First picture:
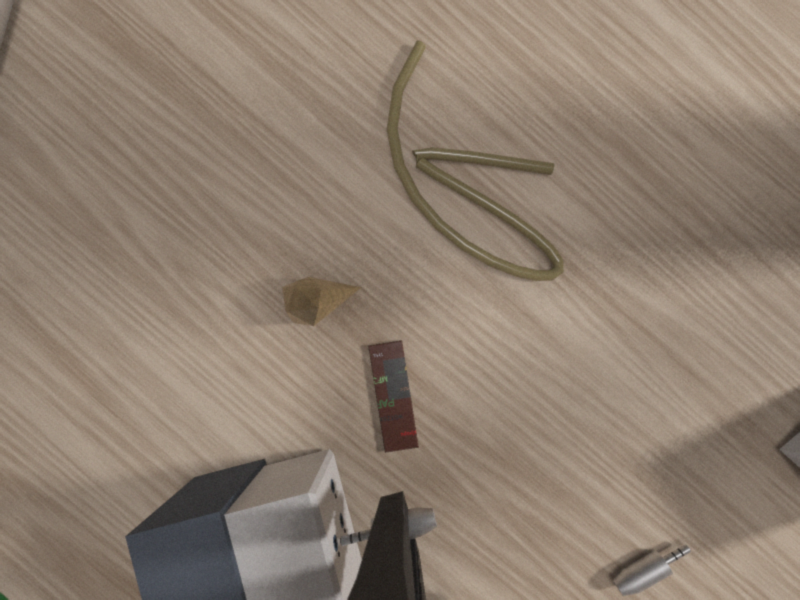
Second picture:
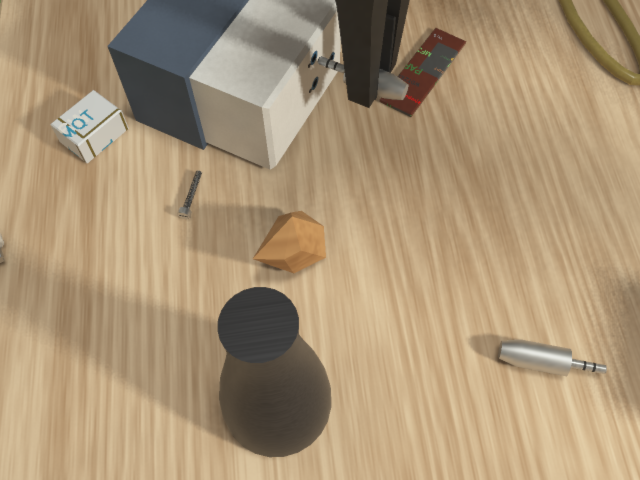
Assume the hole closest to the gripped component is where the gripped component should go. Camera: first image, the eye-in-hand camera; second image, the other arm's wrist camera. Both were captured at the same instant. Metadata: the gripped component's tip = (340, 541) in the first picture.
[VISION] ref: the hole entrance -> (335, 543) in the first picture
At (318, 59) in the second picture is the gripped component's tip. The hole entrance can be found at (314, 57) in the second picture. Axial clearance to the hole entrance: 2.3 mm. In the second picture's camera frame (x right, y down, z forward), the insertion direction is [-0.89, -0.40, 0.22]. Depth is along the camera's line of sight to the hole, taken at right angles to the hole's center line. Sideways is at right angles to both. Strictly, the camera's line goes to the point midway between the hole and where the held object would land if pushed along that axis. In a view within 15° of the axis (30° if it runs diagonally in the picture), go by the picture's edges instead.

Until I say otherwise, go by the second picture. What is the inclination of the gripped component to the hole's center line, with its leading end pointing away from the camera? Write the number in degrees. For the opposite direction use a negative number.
0
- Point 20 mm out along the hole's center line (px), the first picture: (382, 530)
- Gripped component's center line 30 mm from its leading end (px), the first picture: (411, 523)
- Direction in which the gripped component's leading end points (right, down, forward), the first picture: [-0.97, 0.25, 0.01]
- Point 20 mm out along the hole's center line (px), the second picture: (356, 74)
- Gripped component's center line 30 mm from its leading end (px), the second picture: (383, 84)
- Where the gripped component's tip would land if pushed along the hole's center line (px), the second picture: (314, 57)
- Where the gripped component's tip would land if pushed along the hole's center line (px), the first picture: (335, 542)

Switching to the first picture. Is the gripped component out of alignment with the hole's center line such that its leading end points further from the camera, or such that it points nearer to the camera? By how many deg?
0°
